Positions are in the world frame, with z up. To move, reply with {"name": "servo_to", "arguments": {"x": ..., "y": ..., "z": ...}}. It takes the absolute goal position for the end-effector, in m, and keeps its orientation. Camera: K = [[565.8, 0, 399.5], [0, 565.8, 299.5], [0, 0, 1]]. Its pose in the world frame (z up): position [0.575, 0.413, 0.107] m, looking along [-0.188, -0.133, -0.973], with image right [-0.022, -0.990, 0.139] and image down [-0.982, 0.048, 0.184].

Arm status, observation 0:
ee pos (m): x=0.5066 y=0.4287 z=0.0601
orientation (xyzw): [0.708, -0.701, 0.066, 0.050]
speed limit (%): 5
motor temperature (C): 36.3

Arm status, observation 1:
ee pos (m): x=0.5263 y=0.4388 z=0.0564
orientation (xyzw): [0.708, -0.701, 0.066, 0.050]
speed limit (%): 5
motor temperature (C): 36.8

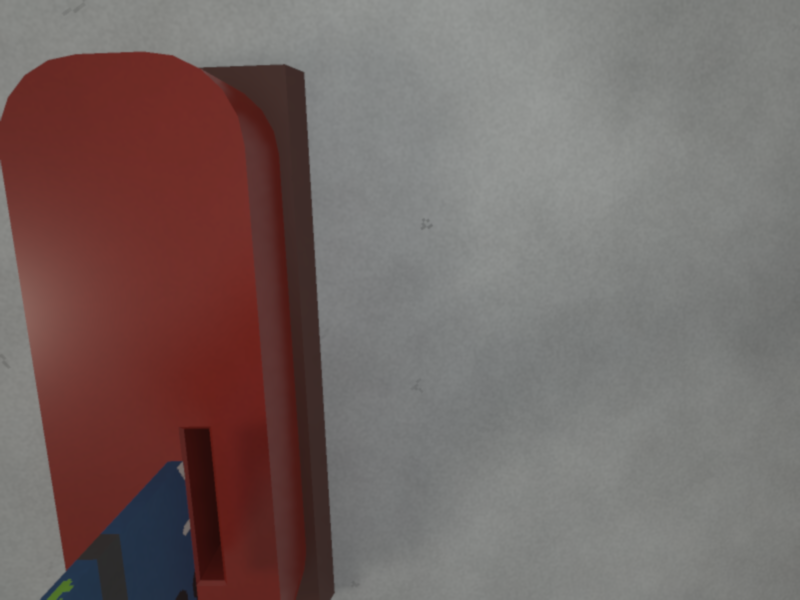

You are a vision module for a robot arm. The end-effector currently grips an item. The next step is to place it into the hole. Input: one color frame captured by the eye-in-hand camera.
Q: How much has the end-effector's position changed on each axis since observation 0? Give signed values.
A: x=0.0197 y=0.0101 z=-0.0037

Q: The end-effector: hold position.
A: {"name": "servo_to", "arguments": {"x": 0.5263, "y": 0.4388, "z": 0.0564}}

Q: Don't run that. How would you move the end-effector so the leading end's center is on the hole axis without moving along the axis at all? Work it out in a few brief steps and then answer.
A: Now at x=0.5263 y=0.4388 z=0.0564
Move by x=0.0004 y=0.0000 z=0.0000
x: 0.5263 + 0.0004 = 0.5267
y: 0.4388 + 0.0000 = 0.4388
z: 0.0564 + 0.0000 = 0.0564
So: {"name": "servo_to", "arguments": {"x": 0.5267, "y": 0.4388, "z": 0.0564}}

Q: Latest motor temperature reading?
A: 36.8 C
